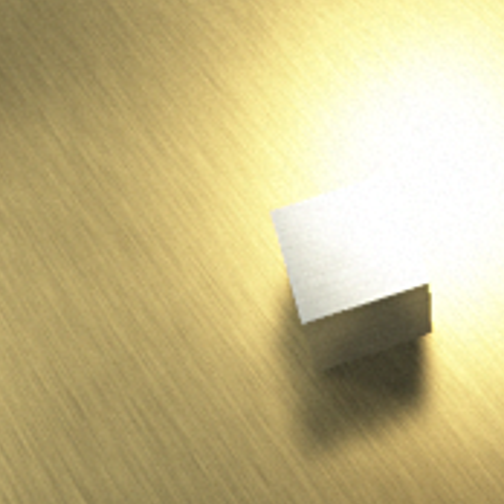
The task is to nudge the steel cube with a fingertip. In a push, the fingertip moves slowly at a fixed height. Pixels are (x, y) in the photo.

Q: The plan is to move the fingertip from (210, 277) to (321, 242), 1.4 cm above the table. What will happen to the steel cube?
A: It slides, and turns clockwise by about 45° (seen from above).

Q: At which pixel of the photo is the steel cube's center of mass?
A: (353, 273)

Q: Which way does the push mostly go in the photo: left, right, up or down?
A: right
